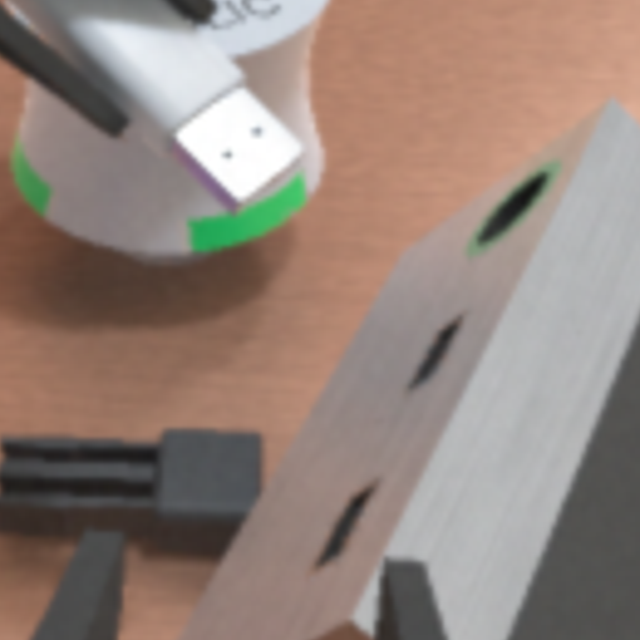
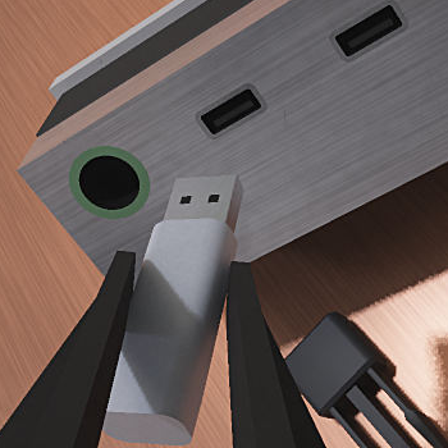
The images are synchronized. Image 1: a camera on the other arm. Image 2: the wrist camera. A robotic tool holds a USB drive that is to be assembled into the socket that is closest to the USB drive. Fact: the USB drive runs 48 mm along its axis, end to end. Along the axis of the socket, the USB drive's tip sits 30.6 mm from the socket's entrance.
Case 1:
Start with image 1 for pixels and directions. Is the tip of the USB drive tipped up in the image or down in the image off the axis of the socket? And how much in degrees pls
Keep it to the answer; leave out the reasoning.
Down, 2°
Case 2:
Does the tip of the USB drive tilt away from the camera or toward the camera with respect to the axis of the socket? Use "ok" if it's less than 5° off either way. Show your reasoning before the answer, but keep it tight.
If it were straight, the USB drive would be seen about 83° from end-on
It's seen about 103° from end-on
Its tail end leans 103 - 83 = 20° away from the camera, so its tip points toward the camera
Answer: Toward
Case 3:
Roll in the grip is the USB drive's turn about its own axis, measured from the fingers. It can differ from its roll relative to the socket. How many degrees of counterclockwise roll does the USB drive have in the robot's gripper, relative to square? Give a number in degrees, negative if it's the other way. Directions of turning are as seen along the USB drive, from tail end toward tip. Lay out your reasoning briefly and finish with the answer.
Across its tip, its midline runs from (236, 209) to (302, 157)
Square in the fingers, that would run from (235, 215) to (304, 150)
So it's rolled about 22° counterclockwise
Answer: 22
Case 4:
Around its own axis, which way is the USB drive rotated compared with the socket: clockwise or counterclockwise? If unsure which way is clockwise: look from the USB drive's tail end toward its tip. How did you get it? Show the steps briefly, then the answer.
Across its tip, its midline runs from (236, 209) to (302, 157)
Matched to the socket, that would run from (241, 200) to (297, 166)
So it's rolled about 20° clockwise
Answer: Clockwise
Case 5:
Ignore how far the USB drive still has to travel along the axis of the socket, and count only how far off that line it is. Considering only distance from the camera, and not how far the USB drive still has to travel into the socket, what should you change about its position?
Move it closer to the camera
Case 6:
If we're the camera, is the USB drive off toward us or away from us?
away from us
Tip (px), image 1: (270, 183)
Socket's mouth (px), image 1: (436, 352)
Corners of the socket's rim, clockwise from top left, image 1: (439, 331), (465, 314), (433, 374), (407, 391)
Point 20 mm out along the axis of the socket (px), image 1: (325, 247)
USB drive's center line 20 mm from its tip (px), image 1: (162, 76)
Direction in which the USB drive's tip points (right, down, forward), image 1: [0.69, 0.70, -0.19]
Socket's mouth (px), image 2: (230, 111)
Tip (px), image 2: (210, 184)
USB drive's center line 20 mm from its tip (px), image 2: (185, 272)
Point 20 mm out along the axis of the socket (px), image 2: (222, 154)
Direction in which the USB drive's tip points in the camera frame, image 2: [0.23, -0.70, 0.68]
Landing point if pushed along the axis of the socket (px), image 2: (224, 115)
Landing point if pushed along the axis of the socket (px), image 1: (441, 344)
